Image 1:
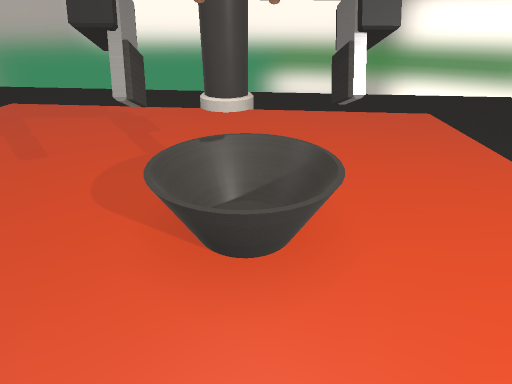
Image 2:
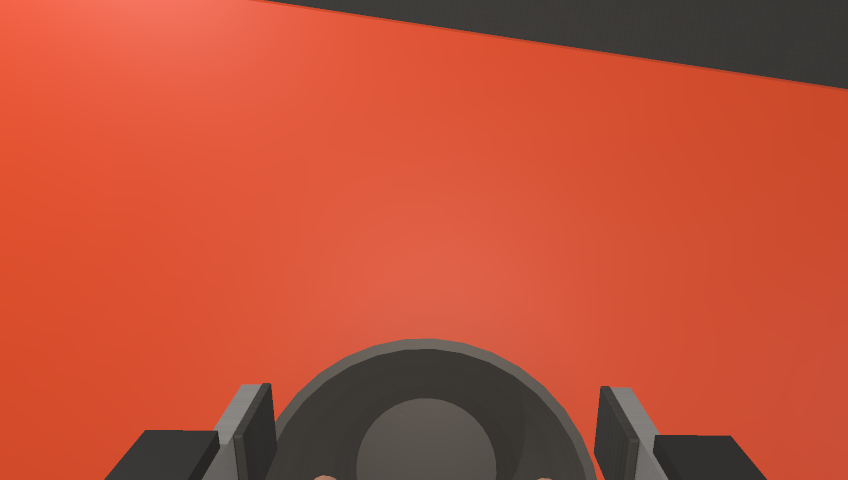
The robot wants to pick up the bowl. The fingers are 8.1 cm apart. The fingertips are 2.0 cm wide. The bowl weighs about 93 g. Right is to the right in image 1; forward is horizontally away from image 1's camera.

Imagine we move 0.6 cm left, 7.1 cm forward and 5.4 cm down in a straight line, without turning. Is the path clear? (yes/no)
no
